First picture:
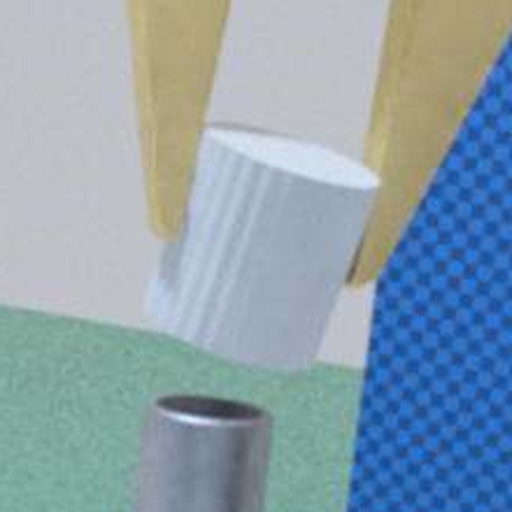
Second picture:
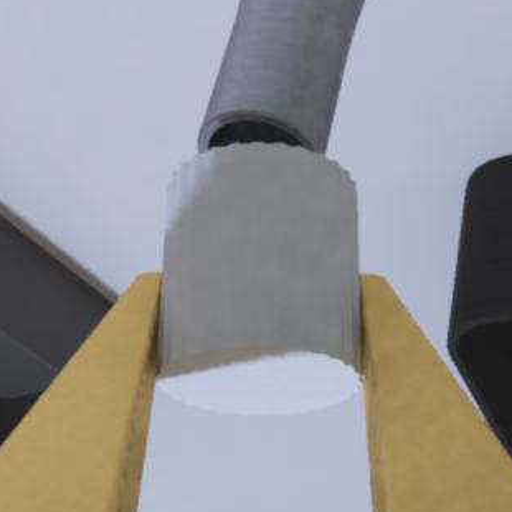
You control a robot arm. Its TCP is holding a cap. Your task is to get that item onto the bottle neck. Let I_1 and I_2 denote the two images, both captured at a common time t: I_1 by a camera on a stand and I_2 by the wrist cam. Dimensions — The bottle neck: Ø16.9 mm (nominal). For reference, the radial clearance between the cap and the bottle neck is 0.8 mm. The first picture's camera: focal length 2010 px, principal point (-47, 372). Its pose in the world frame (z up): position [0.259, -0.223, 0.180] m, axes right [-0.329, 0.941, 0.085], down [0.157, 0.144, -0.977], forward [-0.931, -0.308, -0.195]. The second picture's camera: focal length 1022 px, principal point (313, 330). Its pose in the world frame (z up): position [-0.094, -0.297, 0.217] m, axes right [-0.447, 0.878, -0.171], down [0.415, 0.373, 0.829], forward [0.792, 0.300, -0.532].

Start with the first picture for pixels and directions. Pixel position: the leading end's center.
(228, 332)
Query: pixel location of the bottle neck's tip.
(209, 407)
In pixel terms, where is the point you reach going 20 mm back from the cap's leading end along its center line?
(279, 189)
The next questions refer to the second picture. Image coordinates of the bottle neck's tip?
(259, 158)
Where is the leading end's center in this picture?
(262, 194)
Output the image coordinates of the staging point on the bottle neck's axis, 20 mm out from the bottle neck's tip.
(226, 279)
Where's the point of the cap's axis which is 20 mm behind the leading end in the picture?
(260, 344)
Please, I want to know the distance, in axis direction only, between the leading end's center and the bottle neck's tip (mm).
9.3 mm
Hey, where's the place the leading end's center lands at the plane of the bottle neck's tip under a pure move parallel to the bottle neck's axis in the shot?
(277, 139)
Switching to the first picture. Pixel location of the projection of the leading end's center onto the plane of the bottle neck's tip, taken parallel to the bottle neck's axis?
(220, 401)
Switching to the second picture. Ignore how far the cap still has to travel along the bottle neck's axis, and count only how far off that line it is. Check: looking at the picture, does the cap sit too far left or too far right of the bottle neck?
Too far right
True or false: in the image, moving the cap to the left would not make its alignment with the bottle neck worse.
True
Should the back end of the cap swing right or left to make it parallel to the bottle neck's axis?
Left
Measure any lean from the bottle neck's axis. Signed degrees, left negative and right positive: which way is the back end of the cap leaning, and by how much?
+12°
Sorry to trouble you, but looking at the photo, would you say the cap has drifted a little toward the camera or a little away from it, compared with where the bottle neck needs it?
toward
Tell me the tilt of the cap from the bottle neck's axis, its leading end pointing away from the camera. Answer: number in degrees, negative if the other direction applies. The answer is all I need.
-8
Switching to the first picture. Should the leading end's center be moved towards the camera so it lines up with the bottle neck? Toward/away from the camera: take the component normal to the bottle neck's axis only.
Yes
